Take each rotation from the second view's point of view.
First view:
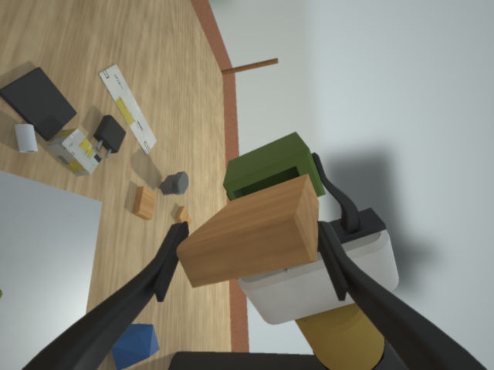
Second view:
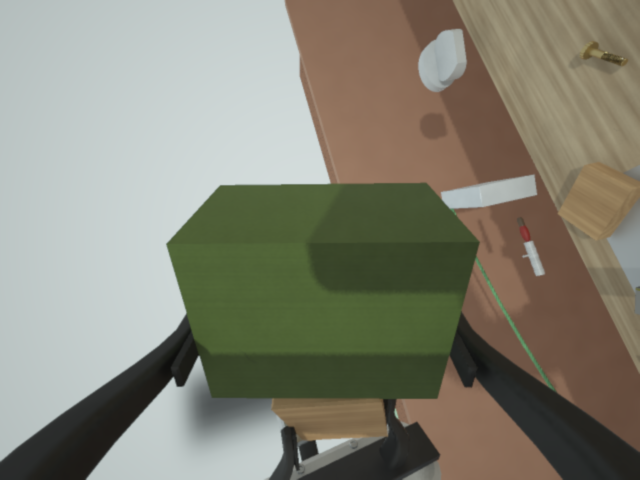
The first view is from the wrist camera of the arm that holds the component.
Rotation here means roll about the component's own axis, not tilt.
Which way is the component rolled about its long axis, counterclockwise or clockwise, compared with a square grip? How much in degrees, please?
23 degrees clockwise

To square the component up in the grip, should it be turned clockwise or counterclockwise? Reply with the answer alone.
counterclockwise
